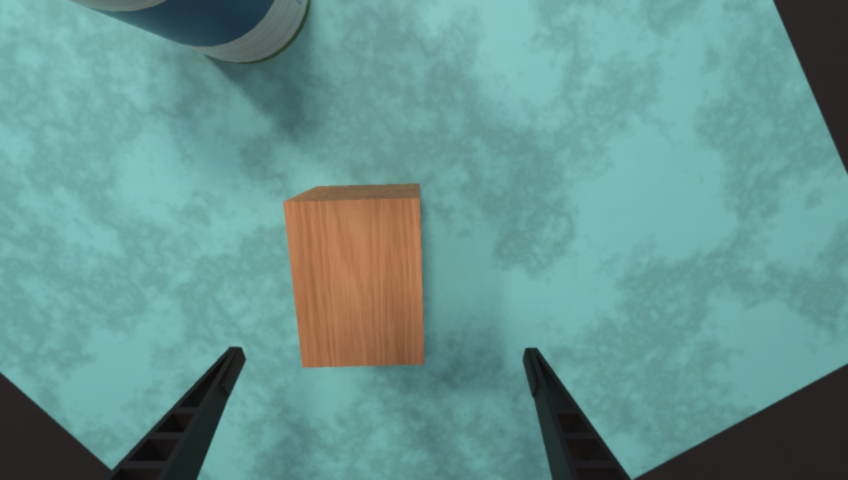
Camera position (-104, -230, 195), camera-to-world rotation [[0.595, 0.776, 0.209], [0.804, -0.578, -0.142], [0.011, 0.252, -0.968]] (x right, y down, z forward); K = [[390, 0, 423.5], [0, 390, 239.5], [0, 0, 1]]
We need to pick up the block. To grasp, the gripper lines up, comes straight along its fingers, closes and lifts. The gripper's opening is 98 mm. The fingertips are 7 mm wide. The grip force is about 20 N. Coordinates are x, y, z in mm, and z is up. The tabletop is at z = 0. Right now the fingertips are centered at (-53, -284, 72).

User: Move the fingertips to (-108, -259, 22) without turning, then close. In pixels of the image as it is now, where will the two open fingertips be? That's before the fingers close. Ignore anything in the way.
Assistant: (248, 170) and (473, 172)

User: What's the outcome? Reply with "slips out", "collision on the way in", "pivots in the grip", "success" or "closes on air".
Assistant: success

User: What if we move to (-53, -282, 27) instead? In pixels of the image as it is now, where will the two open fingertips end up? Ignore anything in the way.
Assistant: (288, 299) and (501, 300)

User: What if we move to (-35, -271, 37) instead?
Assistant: (329, 324) and (550, 325)

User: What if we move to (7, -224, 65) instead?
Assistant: (478, 370) and (736, 371)
